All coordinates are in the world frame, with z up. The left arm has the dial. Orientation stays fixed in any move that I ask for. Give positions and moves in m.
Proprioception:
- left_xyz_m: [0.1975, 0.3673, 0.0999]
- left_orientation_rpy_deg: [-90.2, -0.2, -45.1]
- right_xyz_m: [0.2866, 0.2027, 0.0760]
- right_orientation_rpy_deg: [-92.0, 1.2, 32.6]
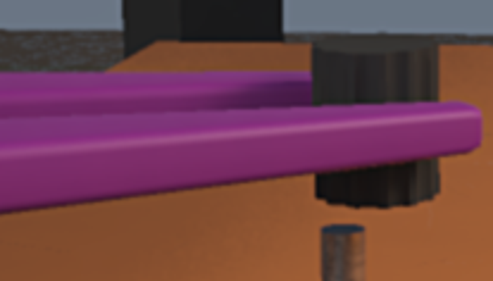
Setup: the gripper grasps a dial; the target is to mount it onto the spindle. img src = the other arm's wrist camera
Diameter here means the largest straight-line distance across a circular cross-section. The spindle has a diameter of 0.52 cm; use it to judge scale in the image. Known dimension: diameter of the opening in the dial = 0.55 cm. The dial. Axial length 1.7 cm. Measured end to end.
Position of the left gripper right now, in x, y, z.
[0.1975, 0.3673, 0.0999]
